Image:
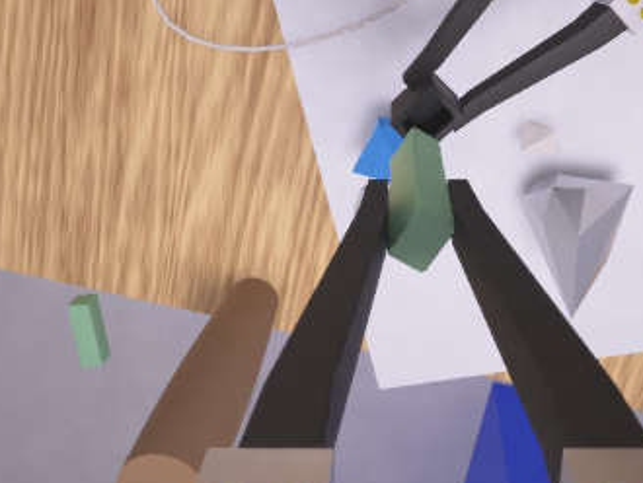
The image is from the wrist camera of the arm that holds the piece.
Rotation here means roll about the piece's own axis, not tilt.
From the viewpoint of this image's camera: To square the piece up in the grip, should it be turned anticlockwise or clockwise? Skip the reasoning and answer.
anticlockwise

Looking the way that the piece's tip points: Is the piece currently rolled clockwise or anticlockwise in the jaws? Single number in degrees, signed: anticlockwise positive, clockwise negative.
-31

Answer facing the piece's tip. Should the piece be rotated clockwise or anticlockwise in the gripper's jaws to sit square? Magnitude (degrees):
clockwise, 31 degrees

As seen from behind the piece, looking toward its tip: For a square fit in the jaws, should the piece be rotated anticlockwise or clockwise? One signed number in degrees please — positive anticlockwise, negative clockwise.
31

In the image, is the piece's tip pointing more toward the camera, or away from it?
away
